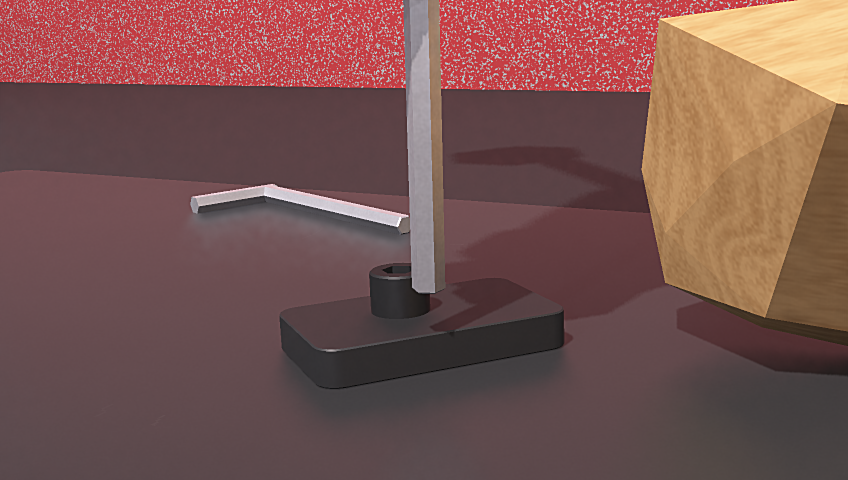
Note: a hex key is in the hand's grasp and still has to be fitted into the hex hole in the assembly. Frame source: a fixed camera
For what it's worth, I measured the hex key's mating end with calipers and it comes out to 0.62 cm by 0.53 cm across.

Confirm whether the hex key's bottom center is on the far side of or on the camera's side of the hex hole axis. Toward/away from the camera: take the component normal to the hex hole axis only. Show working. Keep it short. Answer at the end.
Bottom at [428, 289], hex hole at [398, 269]
Gap along the axis ≈ 0.3 mm
Pushed straight in, it lands at [428, 291]
Its miss has a component of 23.0 px towards the camera
Scale that way ≈ 1.35 px/mm
Offset = 23.0 / 1.35 = 17.0 mm
Answer: camera's side
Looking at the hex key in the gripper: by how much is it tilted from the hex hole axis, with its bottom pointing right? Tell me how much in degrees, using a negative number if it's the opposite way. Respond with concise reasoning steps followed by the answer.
Bottom at [428, 289]
30 mm back along its center line: [424, 128]
If it were straight, that would be at [422, 126]
The difference has a component of 2.2 px right
At about 5.67 px/mm, that's 2.2 / 5.67 = 0.4 mm
Its rear end leans asin(0.4 / 30) = 1° that way, so its bottom points left
Answer: -1
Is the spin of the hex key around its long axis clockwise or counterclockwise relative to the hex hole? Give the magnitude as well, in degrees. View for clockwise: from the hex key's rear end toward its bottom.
2° clockwise
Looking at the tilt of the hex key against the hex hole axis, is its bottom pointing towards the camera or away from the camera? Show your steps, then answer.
If it were straight, the hex key would be seen about 74° from end-on
It's seen about 70° from end-on
Its rear end leans 74 - 70 = 4° towards the camera, so its bottom points away from the camera
Answer: away
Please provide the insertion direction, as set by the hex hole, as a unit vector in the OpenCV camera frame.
[0.04, 0.97, 0.22]
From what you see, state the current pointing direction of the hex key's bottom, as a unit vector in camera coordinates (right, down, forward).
[0.03, 0.96, 0.29]
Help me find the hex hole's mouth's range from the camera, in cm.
21.6 cm
